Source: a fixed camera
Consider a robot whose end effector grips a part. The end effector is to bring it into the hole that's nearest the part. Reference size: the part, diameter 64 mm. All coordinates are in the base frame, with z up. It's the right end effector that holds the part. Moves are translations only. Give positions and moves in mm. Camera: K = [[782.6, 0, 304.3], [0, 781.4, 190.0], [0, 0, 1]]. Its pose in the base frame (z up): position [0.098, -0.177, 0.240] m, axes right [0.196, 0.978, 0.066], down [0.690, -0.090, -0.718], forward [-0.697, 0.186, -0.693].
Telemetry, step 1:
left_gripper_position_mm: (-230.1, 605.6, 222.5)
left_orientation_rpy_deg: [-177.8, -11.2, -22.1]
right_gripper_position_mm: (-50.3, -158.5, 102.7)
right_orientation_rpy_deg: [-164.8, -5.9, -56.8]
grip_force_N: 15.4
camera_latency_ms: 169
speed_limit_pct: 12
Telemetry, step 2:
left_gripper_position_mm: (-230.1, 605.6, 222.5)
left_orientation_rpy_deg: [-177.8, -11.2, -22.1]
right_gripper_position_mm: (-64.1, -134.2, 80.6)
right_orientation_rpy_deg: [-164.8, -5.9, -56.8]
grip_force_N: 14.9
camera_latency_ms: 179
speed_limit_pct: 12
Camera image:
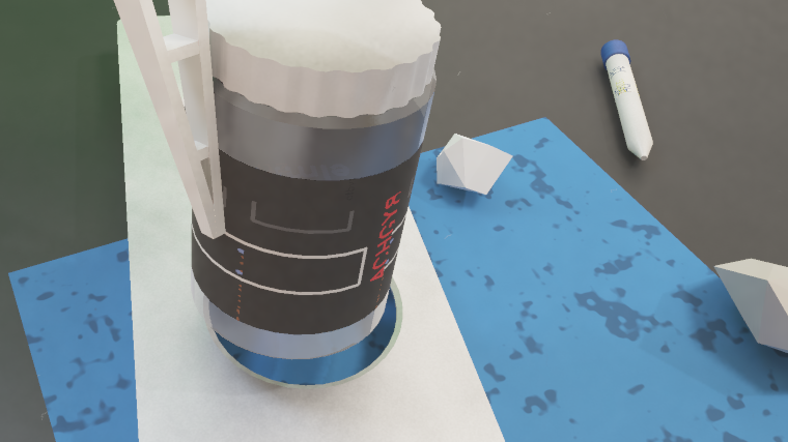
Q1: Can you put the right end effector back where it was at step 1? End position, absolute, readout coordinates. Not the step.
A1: (-50.3, -158.5, 102.7)
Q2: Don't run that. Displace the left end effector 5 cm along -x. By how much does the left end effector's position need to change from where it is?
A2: (-50.0, 0.0, 0.0)
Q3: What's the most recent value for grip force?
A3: 14.9 N
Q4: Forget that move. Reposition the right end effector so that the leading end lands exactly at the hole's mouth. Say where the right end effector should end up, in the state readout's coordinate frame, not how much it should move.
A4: (-67.9, -127.7, 67.1)
